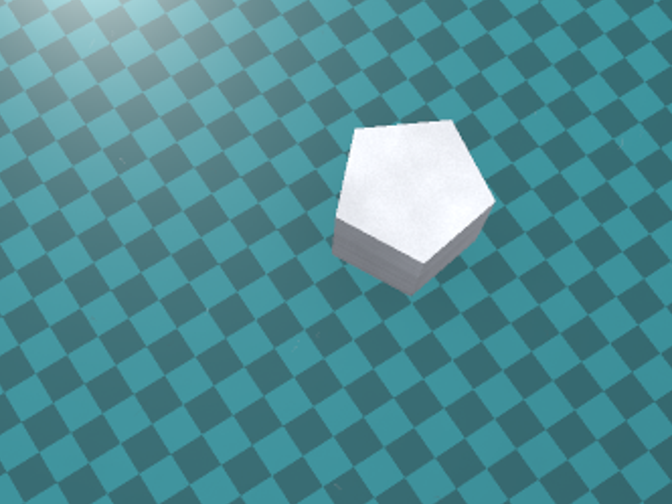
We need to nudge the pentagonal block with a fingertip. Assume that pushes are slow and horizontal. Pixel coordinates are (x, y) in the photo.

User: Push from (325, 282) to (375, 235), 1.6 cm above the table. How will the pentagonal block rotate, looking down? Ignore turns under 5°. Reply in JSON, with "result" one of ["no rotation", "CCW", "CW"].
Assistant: {"result": "no rotation"}
